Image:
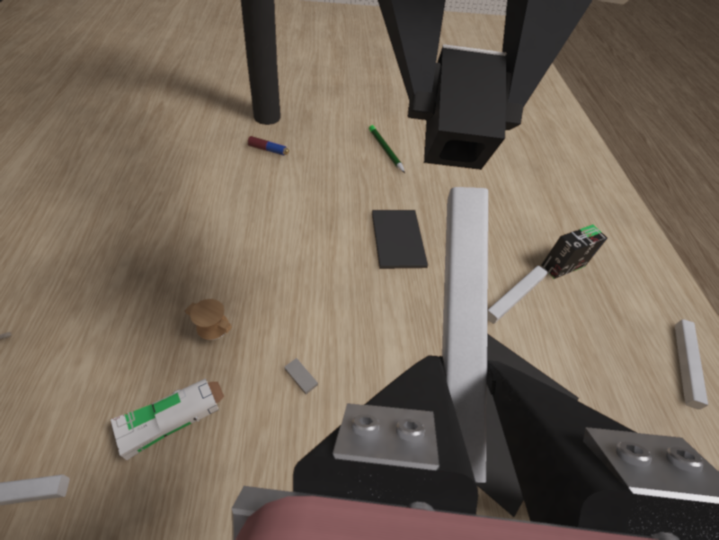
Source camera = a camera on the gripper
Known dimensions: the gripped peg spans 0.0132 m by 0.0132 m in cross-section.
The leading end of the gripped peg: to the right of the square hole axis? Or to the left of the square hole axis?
right
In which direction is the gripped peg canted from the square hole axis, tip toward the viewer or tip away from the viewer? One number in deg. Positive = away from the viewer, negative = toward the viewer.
0.4
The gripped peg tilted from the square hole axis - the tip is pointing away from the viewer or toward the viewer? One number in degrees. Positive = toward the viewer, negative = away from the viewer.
-0.4
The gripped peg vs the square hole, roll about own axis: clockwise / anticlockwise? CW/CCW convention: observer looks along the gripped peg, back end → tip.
anticlockwise
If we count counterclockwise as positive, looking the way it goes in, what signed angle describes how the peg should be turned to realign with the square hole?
-8.9°
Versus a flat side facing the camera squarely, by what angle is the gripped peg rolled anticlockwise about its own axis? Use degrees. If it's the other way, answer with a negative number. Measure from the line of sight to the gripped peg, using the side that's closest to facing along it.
-8.8
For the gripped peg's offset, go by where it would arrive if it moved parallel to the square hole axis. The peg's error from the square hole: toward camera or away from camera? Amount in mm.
Toward camera, 3.3 mm.
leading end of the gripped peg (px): [466, 195]
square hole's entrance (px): [461, 151]
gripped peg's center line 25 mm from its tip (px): [465, 261]
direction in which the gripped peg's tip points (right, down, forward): [0.08, -0.97, 0.25]
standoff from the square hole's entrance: 19.8 mm
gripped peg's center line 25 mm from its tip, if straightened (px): [464, 261]
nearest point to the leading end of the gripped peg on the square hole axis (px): [459, 199]
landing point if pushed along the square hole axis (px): [468, 146]
